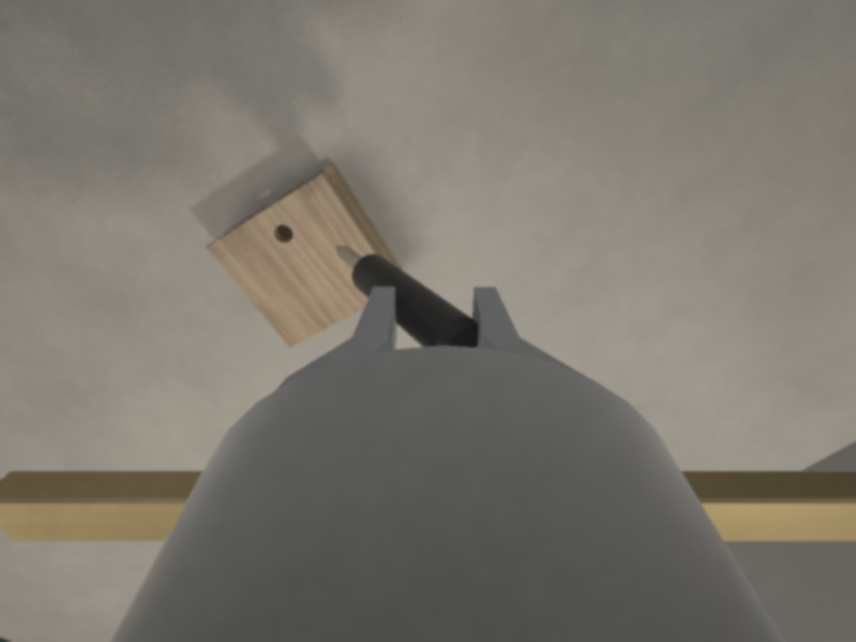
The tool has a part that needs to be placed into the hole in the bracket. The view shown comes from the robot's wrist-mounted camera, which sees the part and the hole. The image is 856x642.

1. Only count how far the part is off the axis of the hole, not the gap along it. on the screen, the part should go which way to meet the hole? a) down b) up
a
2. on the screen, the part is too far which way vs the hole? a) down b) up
b
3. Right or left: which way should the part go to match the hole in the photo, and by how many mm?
Left, 27.8 mm
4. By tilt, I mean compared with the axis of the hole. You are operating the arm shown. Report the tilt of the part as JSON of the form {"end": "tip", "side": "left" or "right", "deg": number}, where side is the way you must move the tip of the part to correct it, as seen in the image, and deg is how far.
{"end": "tip", "side": "right", "deg": 31.0}
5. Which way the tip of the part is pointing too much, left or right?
It points too much to the left.
